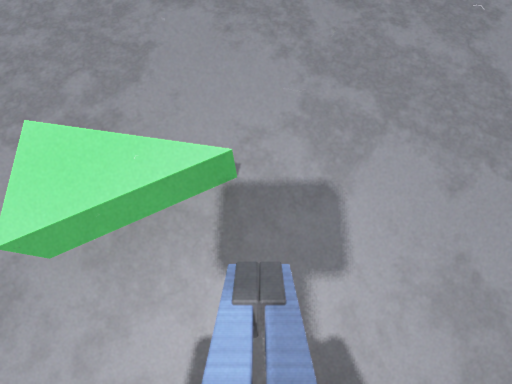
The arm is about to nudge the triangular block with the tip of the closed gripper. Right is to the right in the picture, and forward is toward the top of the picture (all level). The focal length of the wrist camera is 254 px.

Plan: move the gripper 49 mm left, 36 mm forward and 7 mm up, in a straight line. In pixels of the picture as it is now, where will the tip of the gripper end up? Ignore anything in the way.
(127, 175)

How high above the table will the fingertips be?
20 mm

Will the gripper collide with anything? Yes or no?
Yes
